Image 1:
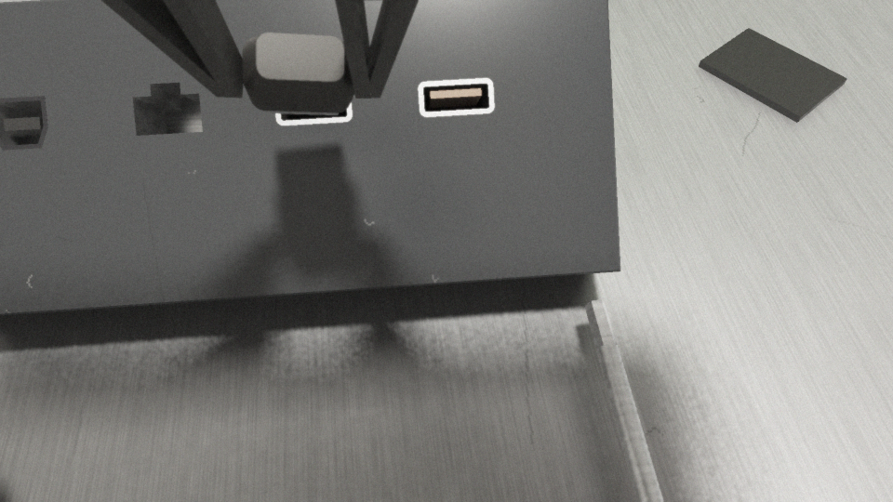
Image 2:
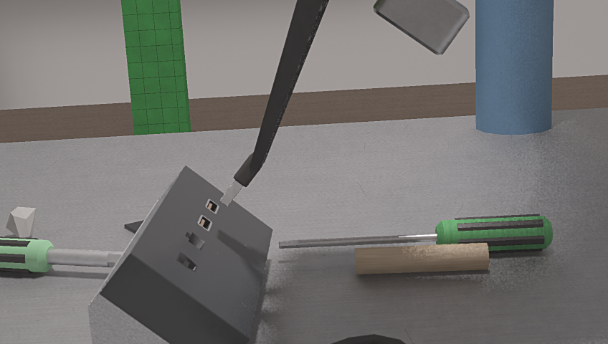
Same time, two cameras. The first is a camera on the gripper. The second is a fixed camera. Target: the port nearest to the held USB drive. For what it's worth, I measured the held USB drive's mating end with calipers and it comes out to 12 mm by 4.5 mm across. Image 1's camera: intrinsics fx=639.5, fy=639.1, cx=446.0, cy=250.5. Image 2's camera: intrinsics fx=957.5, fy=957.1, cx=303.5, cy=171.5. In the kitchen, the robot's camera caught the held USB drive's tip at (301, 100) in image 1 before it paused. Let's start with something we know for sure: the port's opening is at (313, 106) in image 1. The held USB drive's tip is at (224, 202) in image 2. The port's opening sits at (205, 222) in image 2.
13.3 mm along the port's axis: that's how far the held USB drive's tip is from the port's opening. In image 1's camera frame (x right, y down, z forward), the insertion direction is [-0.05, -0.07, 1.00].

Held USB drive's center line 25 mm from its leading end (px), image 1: (300, 66)
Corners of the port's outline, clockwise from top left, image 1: (279, 95), (345, 91), (347, 116), (281, 120)
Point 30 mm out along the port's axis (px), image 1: (278, 71)
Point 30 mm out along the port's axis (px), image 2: (243, 173)
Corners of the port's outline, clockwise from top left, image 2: (202, 215), (210, 221), (207, 230), (198, 223)
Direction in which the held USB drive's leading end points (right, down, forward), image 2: [-0.60, 0.80, 0.05]
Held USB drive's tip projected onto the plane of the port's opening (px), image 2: (207, 224)
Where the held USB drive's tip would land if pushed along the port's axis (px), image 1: (314, 112)
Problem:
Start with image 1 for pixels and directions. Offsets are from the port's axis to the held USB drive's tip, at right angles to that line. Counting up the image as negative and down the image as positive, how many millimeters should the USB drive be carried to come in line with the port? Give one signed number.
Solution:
-1.2 mm
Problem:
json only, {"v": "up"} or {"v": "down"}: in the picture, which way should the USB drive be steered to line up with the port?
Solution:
{"v": "up"}
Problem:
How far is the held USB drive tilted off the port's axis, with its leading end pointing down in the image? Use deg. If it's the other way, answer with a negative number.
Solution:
0.6
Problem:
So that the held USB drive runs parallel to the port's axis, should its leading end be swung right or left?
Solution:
Right
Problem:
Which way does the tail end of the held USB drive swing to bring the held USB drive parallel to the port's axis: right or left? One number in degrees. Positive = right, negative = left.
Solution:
-10.1
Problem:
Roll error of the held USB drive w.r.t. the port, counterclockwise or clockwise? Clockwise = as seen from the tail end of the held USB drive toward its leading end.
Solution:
Clockwise
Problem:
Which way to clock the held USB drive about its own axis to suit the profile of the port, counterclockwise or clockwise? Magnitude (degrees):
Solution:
Counterclockwise, 3.6°
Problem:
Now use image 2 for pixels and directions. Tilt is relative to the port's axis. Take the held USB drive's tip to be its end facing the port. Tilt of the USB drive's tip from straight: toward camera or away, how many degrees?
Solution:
Toward, 10.1°
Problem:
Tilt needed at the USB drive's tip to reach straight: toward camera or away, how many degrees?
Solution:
Away, 10.1°
